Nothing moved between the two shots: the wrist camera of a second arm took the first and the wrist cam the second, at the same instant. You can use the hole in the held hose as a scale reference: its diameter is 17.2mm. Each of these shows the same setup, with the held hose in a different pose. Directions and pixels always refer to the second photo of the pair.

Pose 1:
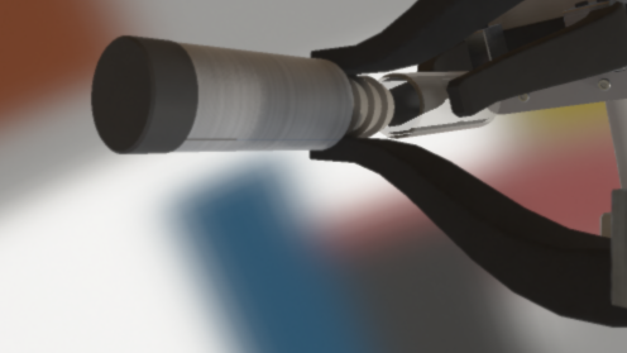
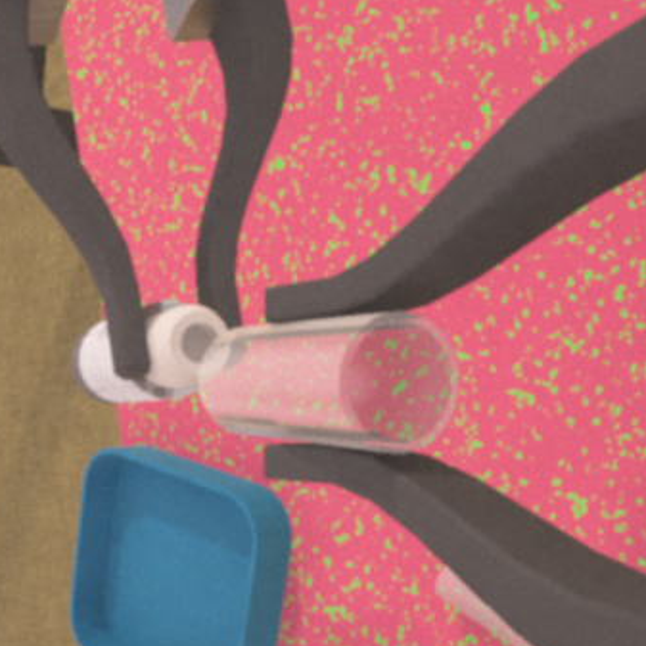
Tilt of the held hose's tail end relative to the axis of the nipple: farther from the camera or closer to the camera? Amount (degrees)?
farther, 4.3°
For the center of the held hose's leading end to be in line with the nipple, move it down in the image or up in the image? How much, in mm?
up, 8.5 mm
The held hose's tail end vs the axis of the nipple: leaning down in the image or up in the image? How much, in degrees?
down, 2.9°
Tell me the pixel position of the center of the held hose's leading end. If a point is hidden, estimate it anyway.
x=247, y=380
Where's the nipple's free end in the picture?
x=200, y=343
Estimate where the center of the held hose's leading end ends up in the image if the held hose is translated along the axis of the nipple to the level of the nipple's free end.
x=210, y=383

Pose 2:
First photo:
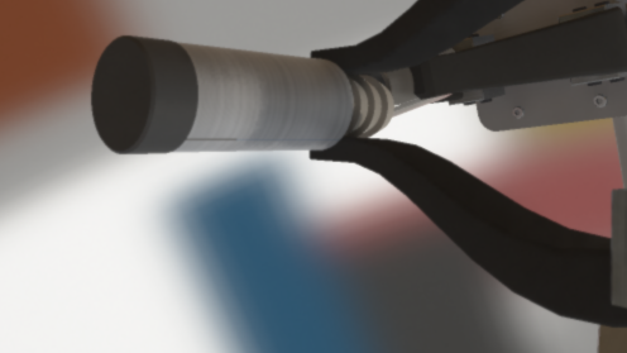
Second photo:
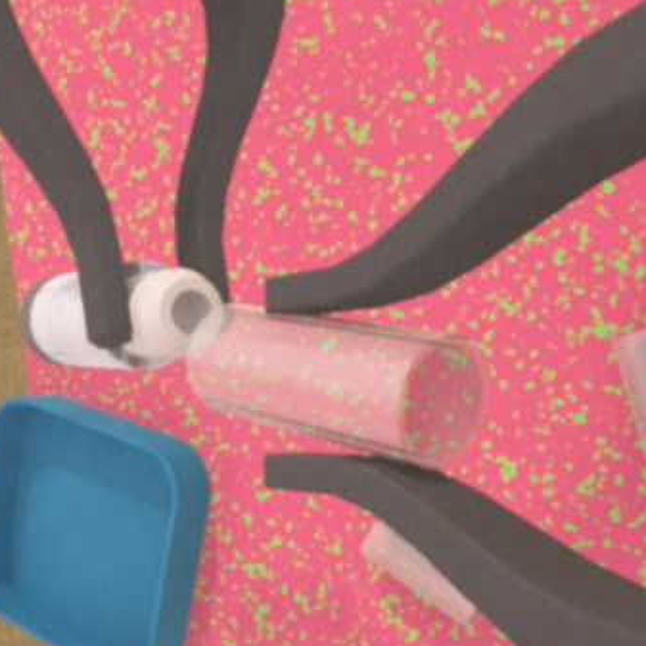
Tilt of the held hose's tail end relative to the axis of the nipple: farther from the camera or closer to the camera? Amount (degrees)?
farther, 12.2°
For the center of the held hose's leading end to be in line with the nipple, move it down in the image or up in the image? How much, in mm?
up, 8.3 mm
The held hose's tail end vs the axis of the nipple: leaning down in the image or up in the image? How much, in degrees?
down, 7.1°
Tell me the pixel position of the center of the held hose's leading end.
x=228, y=357
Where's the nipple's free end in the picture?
x=191, y=312
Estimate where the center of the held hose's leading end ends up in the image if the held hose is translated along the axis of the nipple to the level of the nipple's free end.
x=217, y=357

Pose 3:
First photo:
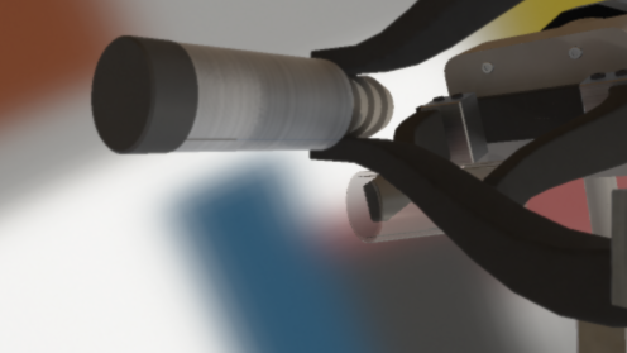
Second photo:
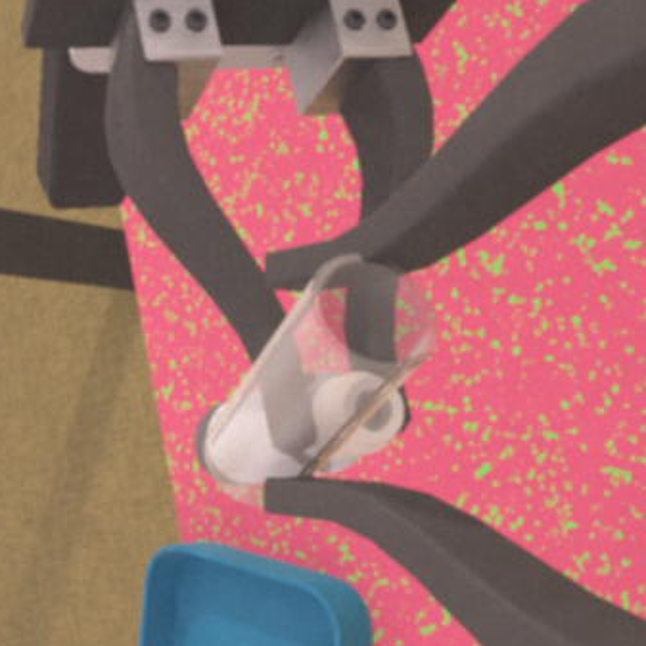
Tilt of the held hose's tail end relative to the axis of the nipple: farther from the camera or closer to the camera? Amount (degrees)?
farther, 5.1°
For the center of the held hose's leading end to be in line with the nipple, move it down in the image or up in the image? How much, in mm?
up, 4.1 mm
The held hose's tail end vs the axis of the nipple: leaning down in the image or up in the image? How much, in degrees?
up, 20.3°
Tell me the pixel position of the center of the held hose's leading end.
x=255, y=457
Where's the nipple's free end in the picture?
x=373, y=409
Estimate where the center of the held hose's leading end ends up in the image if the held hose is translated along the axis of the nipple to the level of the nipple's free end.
x=248, y=459

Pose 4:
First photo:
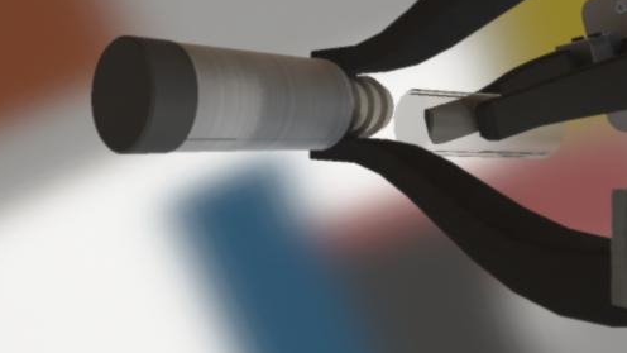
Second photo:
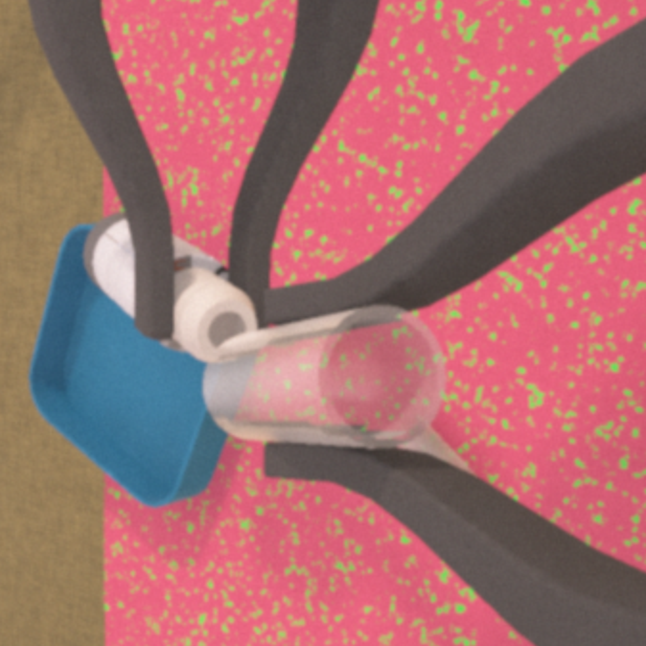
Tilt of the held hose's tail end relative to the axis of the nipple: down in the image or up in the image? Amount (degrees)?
up, 20.3°
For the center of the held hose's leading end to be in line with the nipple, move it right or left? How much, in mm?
right, 3.7 mm
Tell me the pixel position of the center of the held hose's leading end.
x=253, y=386
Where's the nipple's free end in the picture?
x=227, y=331
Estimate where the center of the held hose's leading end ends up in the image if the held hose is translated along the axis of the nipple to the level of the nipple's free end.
x=210, y=350

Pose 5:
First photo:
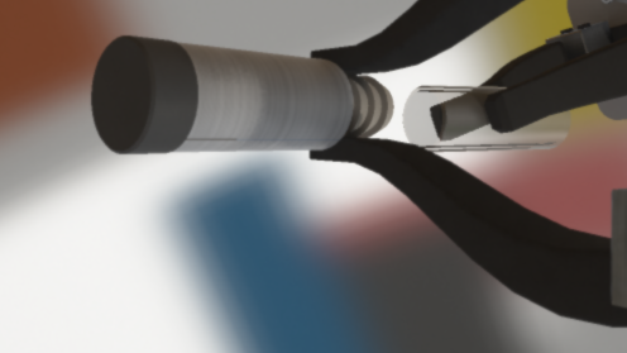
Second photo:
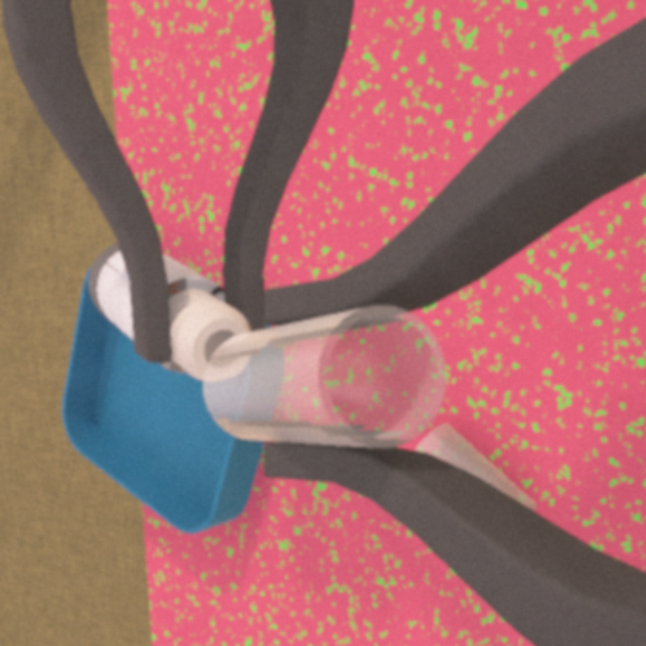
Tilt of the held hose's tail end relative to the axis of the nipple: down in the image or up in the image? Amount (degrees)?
up, 17.4°
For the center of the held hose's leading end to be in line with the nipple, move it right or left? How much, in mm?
right, 2.6 mm
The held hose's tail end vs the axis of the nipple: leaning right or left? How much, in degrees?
right, 0.7°
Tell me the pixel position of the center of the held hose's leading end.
x=253, y=386
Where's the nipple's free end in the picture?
x=222, y=349
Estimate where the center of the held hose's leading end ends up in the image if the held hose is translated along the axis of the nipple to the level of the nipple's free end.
x=211, y=354

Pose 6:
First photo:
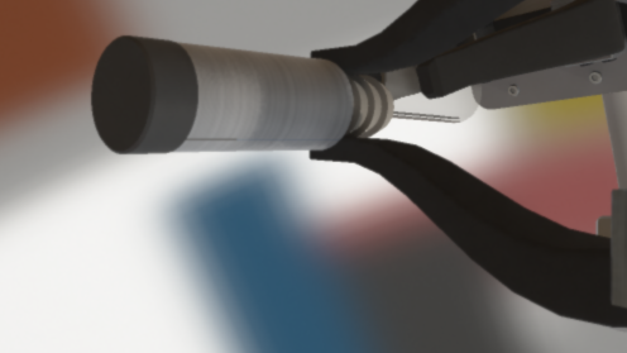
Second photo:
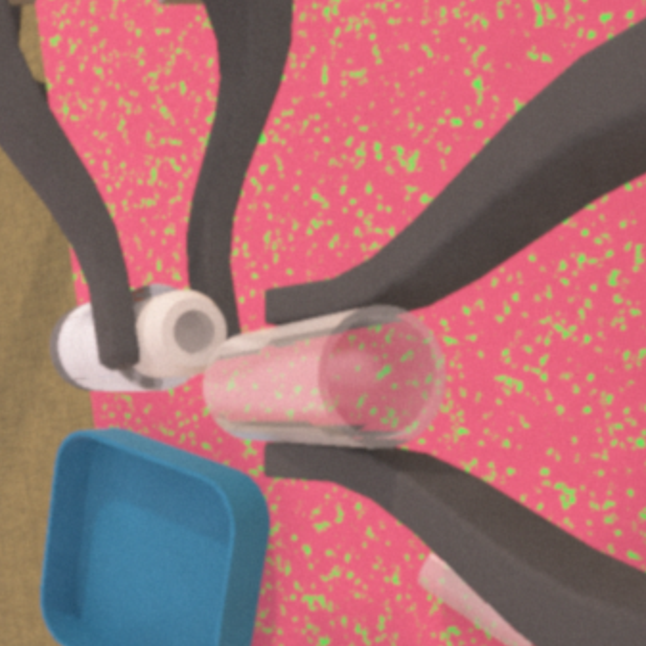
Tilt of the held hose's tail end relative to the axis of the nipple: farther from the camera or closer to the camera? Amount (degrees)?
closer, 1.8°
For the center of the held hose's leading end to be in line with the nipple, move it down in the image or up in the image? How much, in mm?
up, 11.0 mm
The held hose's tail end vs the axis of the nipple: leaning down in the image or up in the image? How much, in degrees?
up, 1.6°
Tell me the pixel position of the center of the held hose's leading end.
x=253, y=386
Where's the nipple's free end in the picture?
x=194, y=332
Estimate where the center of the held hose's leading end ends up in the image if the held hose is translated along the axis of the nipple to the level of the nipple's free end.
x=239, y=386
